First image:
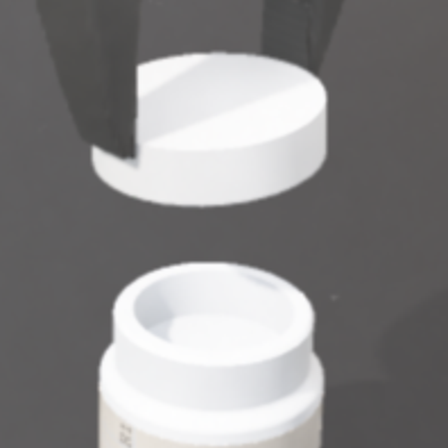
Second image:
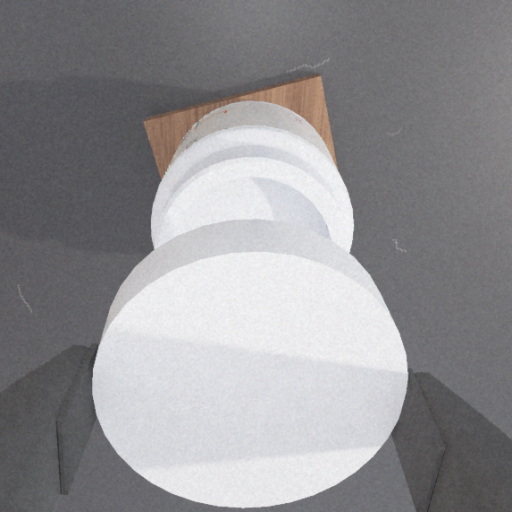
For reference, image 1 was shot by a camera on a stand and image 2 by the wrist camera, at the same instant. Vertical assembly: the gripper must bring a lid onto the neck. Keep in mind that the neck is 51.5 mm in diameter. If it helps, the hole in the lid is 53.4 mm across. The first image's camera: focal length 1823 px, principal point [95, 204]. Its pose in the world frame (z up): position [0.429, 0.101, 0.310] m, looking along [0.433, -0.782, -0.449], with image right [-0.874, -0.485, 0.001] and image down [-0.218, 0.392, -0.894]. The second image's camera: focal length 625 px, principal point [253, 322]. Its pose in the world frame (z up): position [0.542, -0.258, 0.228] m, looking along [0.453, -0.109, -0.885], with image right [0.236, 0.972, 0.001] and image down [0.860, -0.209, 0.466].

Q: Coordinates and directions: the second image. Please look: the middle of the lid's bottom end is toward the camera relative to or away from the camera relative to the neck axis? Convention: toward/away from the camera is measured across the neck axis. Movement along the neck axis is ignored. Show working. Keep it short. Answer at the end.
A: The second image: leading end at [248, 352], neck at [252, 256]
The first image: leading end at [209, 153], neck at [213, 309]
Let g be the gap along the axis, d the offset away from the second image's camera, and s the offset to the right in the second image
s ≈ -0.7 mm
In the second image it looks 19.4 mm out along the axis: 0.37 g + 0.93 d + 0.01 s = 19.4
In the first image it looks 38.6 mm out along the axis: 0.87 g + 0.31 d - 0.39 s = 38.6
Solving: g = 42.7 mm, d = 3.9 mm
Answer: away

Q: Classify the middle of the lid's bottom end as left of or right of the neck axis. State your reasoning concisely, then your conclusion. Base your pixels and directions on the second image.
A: Leading end at [248, 352], neck at [252, 256]
Gap along the axis ≈ 42.8 mm
Pushed straight on, it lands at [249, 270]
Its miss has a component of 2.6 px left
Scale that way ≈ 3.78 px/mm
Offset = 2.6 / 3.78 = 0.7 mm
Answer: left

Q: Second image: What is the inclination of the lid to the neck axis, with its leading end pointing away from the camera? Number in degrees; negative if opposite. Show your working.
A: Leading end at [248, 352]
10 mm back along its center line: [250, 381]
If it were straight, that would be at [247, 378]
The difference has a component of 2.3 px away from the camera
At about 4.43 px/mm, that's 2.3 / 4.43 = 0.5 mm
Its tail end leans asin(0.5 / 10) = 3° that way, so its leading end points toward the camera
Answer: -3

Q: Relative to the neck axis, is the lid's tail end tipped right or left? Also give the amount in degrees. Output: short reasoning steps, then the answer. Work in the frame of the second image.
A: Leading end at [248, 352]
10 mm back along its center line: [250, 381]
If it were straight, that would be at [247, 378]
The difference has a component of 2.8 px right
At about 5.23 px/mm, that's 2.8 / 5.23 = 0.5 mm
Its tail end leans asin(0.5 / 10) = 3° that way, so its leading end points left
Answer: right, 3°

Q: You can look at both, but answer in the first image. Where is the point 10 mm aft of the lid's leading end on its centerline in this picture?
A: [207, 116]

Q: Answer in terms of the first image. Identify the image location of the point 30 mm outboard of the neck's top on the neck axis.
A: [217, 204]

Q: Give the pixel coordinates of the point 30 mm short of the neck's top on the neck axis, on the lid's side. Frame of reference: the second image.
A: [251, 307]

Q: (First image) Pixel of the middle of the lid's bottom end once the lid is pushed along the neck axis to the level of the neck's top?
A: [204, 303]

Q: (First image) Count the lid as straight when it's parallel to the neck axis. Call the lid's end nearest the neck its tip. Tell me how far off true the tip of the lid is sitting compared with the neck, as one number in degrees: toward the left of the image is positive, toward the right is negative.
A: -4°

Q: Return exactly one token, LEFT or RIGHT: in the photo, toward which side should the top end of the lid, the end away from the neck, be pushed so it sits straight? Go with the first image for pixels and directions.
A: RIGHT
